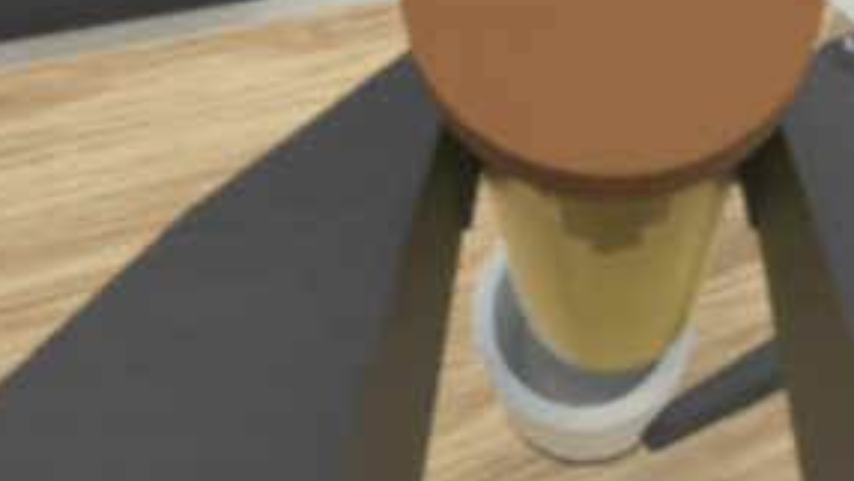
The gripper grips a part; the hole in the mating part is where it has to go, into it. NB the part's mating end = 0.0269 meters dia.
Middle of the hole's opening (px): (582, 311)
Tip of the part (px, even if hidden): (608, 276)
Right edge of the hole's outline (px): (673, 311)
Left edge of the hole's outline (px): (491, 311)
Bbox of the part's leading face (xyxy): [525, 195, 690, 362]
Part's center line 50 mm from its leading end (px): (609, 165)
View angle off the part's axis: 13°
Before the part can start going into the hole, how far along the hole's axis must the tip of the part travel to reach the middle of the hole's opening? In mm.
Hard to tell from nearly end-on: probably 20 to 42 mm. A look from the side would settle it.
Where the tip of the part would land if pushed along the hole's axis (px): (606, 318)
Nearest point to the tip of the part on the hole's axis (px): (580, 267)
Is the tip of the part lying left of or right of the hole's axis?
Right
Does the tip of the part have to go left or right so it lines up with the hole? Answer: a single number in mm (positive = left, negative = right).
4.1
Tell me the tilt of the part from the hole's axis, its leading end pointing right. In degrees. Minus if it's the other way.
0
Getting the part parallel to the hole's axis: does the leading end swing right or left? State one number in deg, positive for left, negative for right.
0
